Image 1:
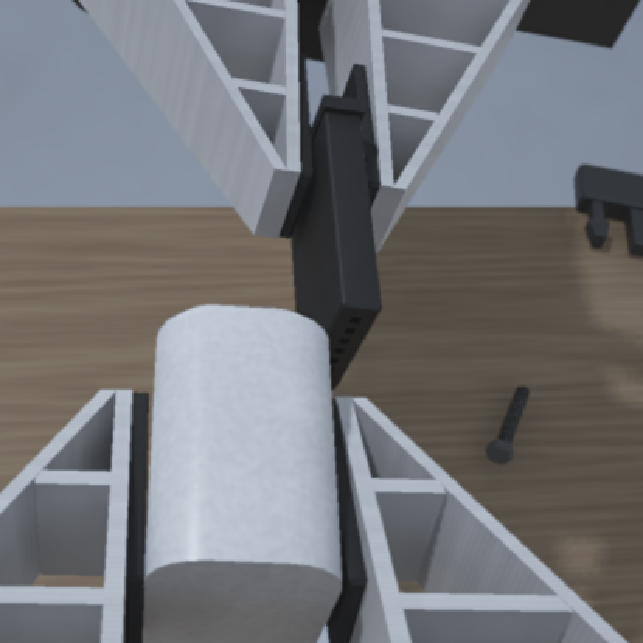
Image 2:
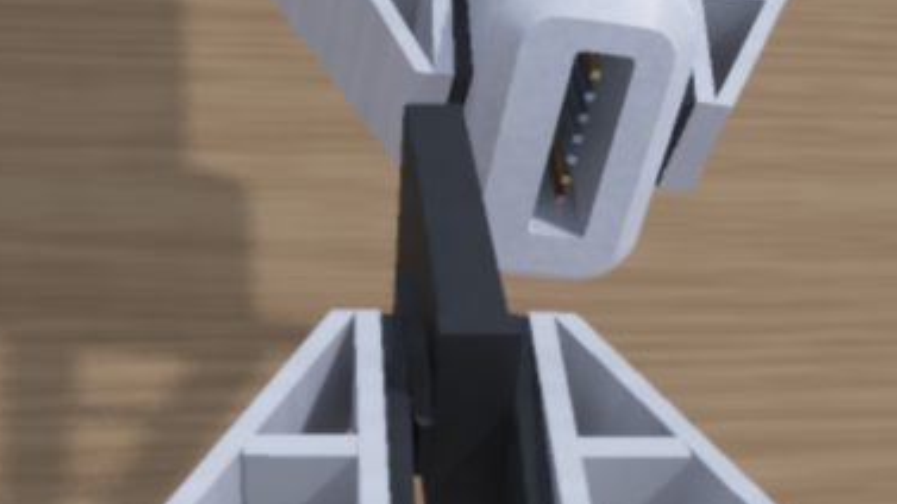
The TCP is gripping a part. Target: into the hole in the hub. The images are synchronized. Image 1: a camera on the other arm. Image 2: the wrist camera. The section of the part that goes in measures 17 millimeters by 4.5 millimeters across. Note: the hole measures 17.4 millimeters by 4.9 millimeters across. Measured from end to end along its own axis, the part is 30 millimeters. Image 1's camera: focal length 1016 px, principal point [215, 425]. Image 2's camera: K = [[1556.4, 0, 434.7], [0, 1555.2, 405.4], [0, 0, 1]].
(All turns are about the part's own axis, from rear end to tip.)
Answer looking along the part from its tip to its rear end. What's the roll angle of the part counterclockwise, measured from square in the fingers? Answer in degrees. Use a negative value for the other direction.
0
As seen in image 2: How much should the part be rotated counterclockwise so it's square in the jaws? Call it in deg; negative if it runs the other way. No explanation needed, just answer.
0
